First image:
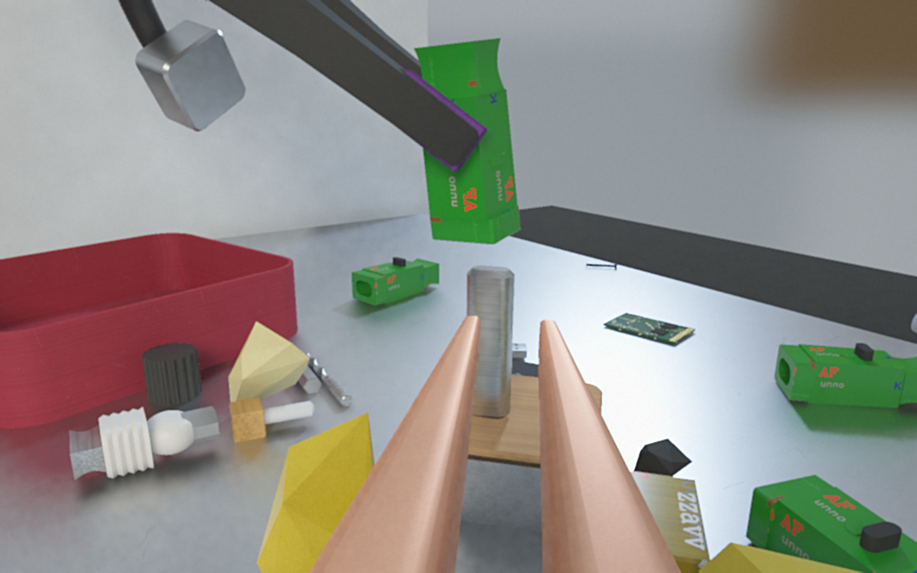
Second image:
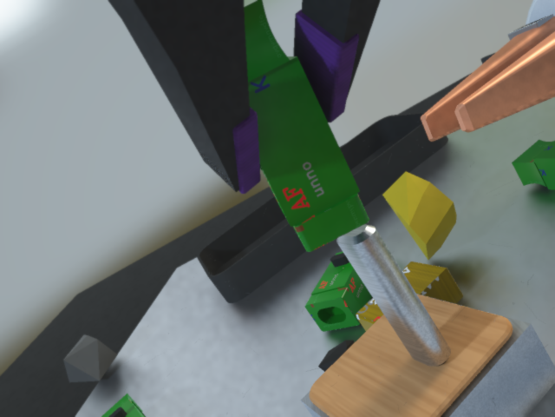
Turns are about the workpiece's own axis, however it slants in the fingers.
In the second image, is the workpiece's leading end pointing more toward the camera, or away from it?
Away

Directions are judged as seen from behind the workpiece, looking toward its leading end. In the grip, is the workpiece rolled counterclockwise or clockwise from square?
Clockwise
